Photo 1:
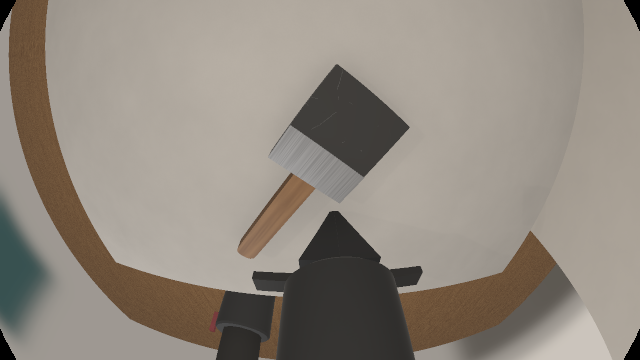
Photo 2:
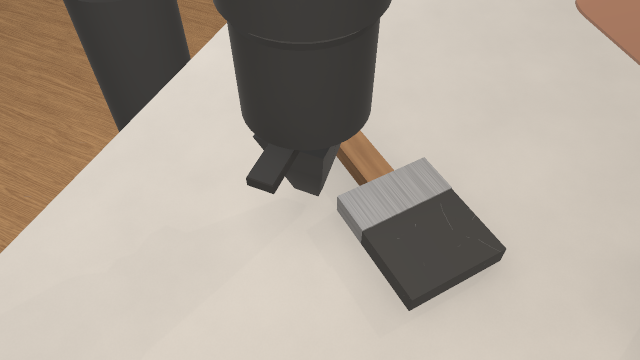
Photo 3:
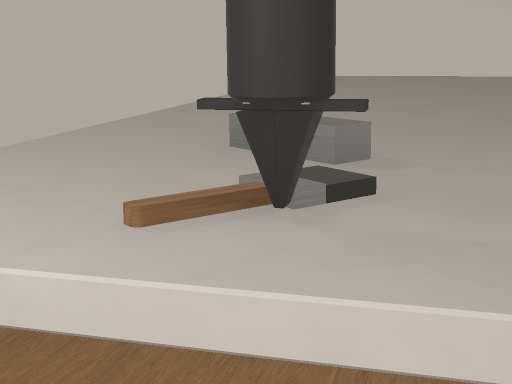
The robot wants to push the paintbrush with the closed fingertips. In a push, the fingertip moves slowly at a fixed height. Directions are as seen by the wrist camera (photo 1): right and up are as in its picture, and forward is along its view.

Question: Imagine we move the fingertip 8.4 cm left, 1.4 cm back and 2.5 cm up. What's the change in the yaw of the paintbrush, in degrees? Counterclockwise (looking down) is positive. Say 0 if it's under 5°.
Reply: -37
